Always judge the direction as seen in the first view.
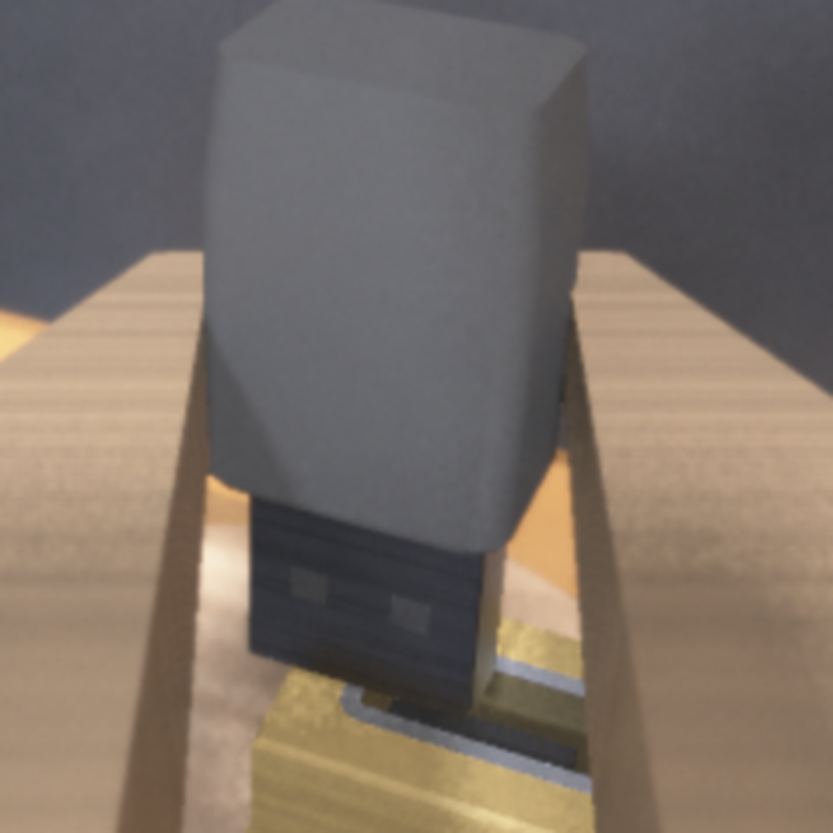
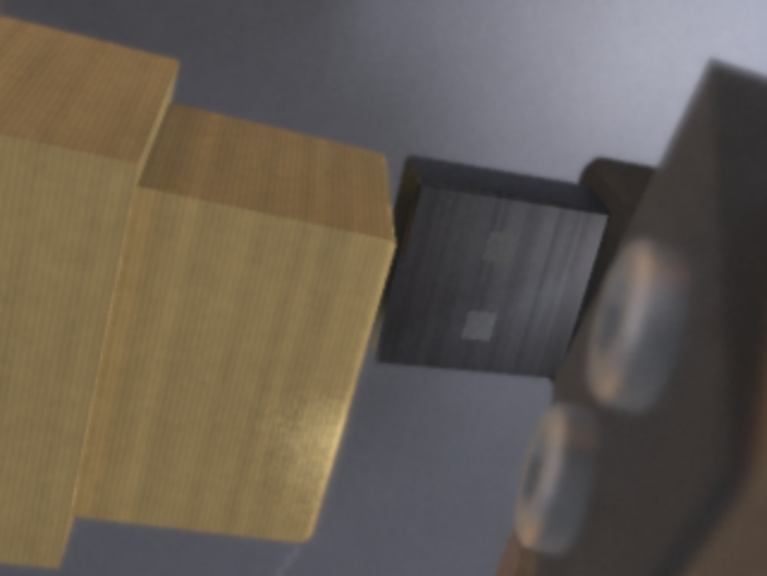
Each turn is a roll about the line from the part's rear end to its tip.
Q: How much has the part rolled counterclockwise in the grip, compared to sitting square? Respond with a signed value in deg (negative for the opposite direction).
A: -21
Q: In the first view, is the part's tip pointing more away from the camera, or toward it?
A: Away
